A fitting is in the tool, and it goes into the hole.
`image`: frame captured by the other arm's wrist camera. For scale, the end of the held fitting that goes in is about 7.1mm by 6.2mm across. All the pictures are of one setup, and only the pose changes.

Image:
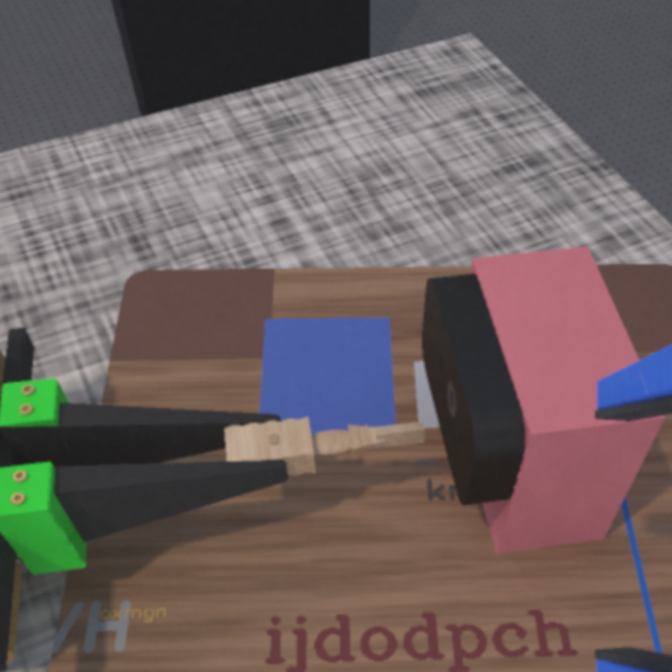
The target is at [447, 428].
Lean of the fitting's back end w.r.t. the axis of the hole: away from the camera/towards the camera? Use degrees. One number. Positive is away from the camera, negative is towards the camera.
0
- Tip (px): [423, 431]
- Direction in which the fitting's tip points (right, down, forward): [0.99, -0.13, 0.10]

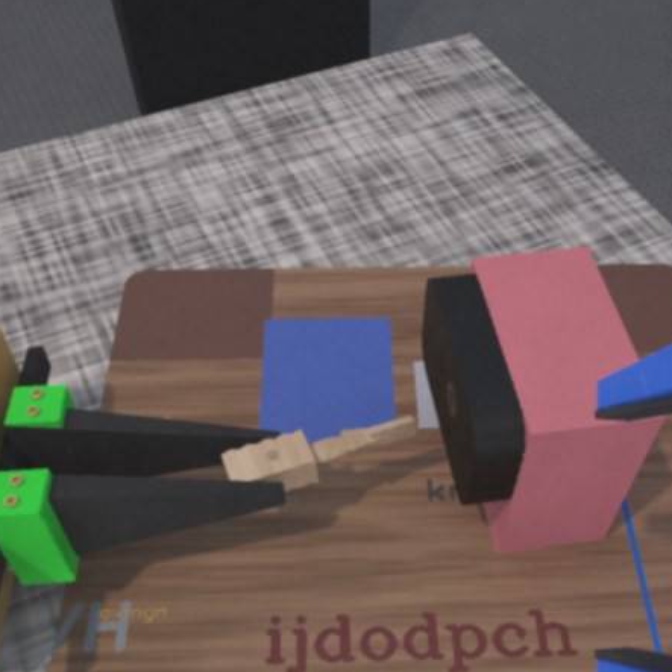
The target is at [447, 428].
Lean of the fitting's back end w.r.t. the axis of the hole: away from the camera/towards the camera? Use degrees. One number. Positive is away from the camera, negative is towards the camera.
-7
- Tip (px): [413, 423]
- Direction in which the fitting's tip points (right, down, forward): [0.93, -0.31, 0.19]

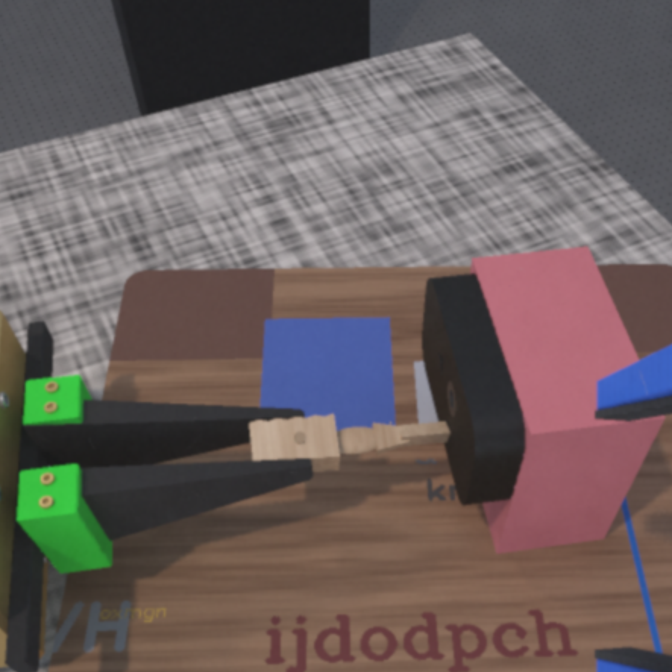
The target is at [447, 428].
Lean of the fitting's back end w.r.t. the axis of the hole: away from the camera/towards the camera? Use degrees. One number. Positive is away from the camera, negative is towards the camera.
-2
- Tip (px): [447, 432]
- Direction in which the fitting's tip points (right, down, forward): [0.99, -0.10, 0.13]

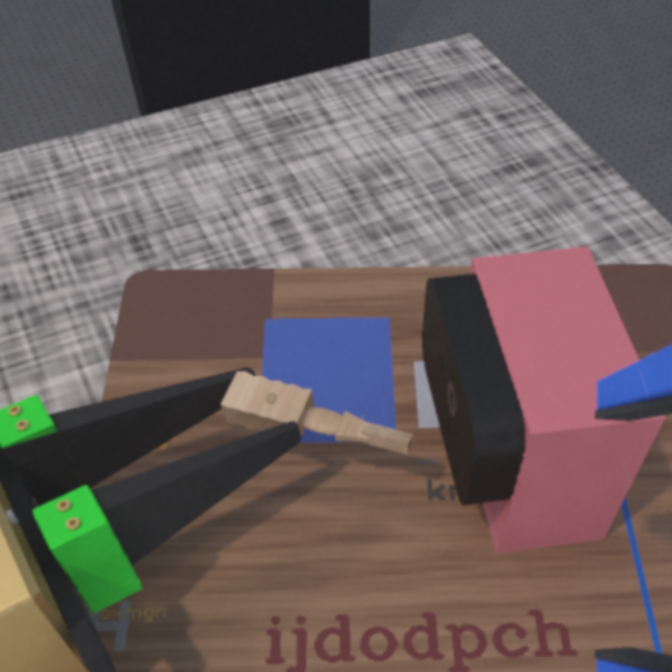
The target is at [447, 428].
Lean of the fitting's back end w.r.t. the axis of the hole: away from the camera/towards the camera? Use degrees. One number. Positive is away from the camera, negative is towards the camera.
+18
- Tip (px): [409, 444]
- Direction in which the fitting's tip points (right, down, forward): [0.95, 0.27, -0.16]

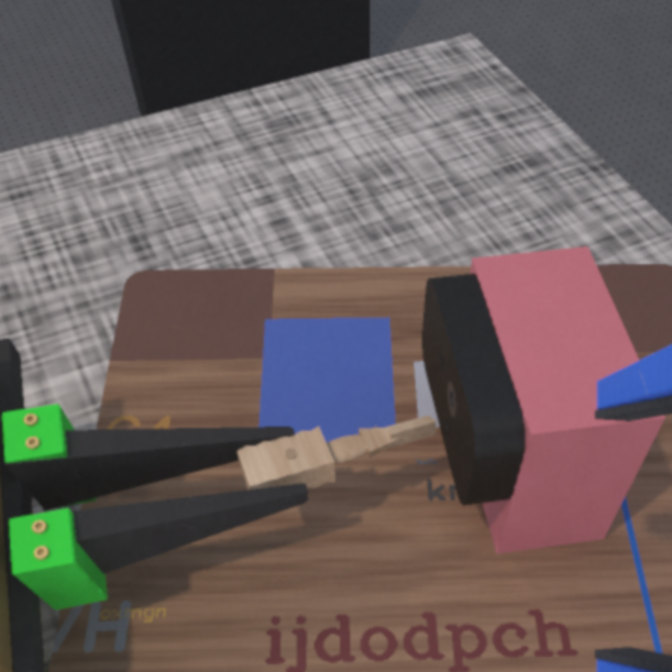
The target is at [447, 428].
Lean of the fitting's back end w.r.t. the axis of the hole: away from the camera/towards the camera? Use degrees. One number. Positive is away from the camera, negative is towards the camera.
-7
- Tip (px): [433, 423]
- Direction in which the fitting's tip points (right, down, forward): [0.94, -0.29, 0.20]

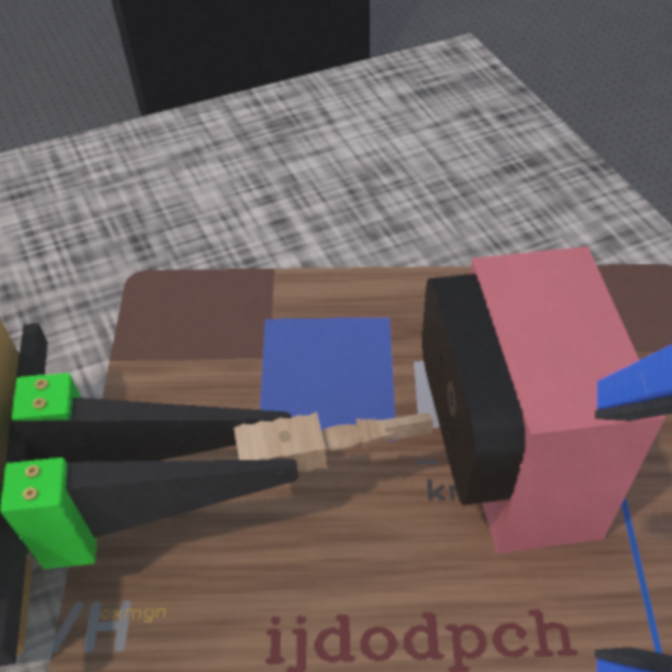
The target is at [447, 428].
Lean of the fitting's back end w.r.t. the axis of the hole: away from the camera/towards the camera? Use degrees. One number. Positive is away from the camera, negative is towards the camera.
-2
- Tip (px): [431, 421]
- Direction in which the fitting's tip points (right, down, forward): [0.98, -0.18, 0.12]

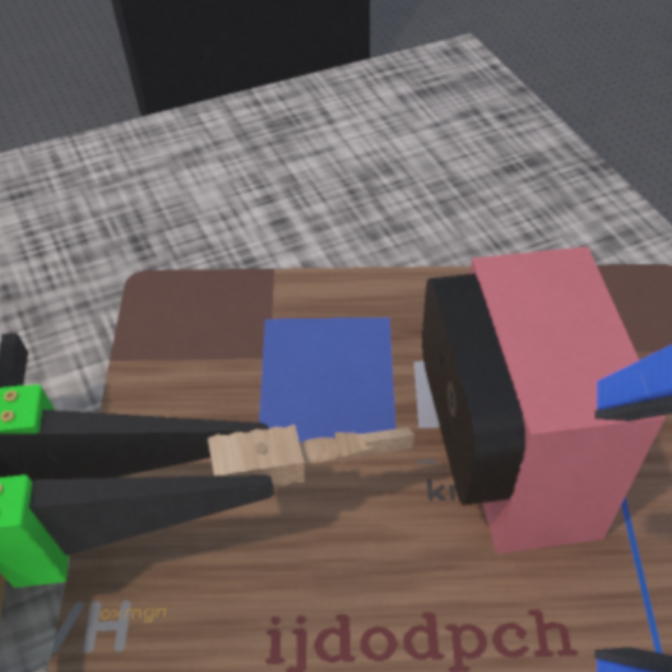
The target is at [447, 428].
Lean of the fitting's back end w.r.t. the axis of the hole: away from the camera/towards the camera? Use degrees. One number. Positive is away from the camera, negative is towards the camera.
-6
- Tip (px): [411, 436]
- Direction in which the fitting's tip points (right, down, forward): [0.97, -0.16, 0.20]

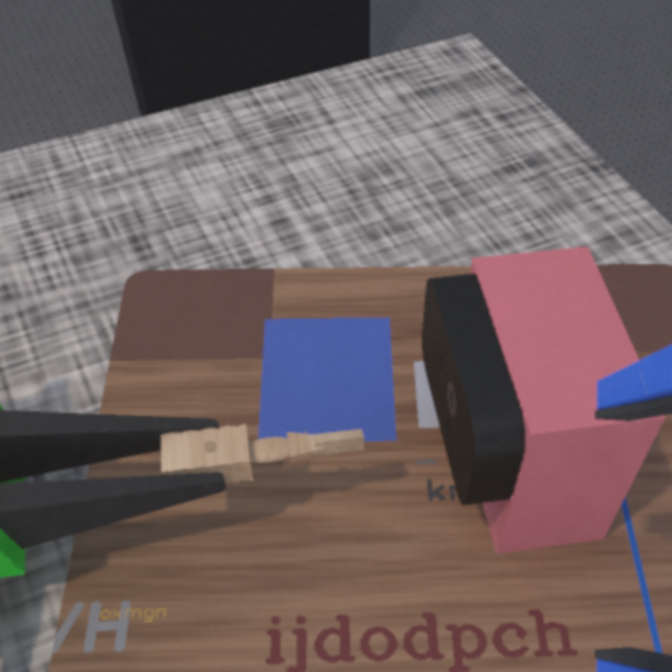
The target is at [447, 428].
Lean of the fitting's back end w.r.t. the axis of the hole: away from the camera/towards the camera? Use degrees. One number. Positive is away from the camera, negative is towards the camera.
0
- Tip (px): [363, 438]
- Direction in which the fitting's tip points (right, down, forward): [0.99, -0.13, 0.10]
